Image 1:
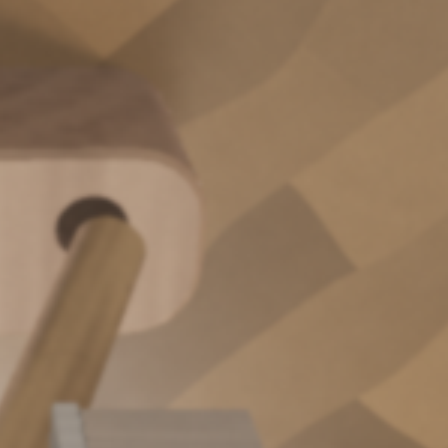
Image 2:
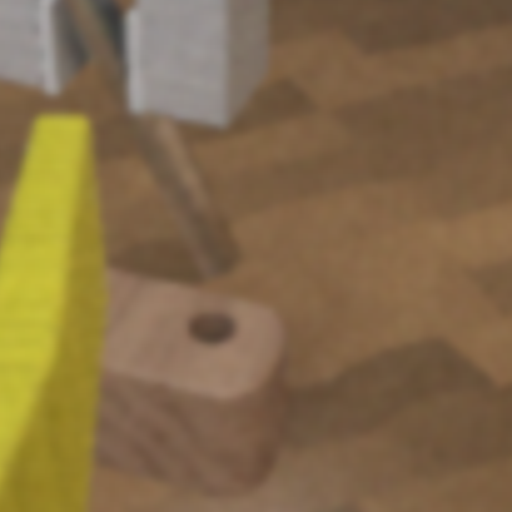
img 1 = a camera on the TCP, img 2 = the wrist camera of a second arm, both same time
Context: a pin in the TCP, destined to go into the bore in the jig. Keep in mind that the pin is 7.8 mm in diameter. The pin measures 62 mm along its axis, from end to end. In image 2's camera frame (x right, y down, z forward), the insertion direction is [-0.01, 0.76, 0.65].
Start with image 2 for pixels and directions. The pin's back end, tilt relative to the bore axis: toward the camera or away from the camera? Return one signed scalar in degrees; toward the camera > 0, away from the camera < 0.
-1
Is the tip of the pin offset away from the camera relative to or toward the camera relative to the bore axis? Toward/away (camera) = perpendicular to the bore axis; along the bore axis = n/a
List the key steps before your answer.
Image 2: tip at (221, 262), bore at (212, 328)
Image 1: tip at (110, 247), bore at (92, 228)
Let g be the gap along the axis, d the offset away from image 2's camera, and s the offset to the right in image 2
s ≈ 1.9 mm
In image 2 it looks 11.3 mm out along the axis: 0.74 g + 0.67 d = 11.3
In image 1 it looks 2.4 mm out along the axis: 0.48 g - 0.87 d - 0.11 s = 2.4
Solving: g = 12.0 mm, d = 3.6 mm
Answer: Away
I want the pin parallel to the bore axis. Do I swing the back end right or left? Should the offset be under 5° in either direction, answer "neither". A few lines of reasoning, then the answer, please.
Tip at (221, 262)
50 mm back along its center line: (98, 20)
If it were straight, that would be at (217, 2)
The difference has a component of 119.4 px left
At about 6.72 px/mm, that's 119.4 / 6.72 = 17.8 mm
Its back end leans asin(17.8 / 50) = 21° that way, so its tip points right
Answer: Right
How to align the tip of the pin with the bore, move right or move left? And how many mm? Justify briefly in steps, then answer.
Tip at (221, 262), bore at (212, 328)
Gap along the axis ≈ 12.0 mm
Pushed straight in, it lands at (222, 314)
Its miss has a component of 10.5 px right
Scale that way ≈ 5.65 px/mm
Offset = 10.5 / 5.65 = 1.9 mm
Answer: Left, 1.9 mm
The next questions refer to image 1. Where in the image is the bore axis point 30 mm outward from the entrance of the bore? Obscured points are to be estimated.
(127, 373)
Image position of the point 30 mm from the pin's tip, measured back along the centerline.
(34, 432)
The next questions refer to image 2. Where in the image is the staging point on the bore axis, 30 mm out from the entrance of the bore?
(209, 190)
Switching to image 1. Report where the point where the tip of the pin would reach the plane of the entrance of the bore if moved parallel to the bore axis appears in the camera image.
(97, 197)
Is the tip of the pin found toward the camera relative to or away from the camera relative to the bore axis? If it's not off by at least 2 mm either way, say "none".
Toward
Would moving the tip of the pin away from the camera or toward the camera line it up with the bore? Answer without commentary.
Away
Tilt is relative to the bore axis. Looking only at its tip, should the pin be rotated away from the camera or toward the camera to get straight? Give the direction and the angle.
Away from the camera, 2°
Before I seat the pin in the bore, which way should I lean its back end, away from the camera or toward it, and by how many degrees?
Toward the camera, by 2 degrees.
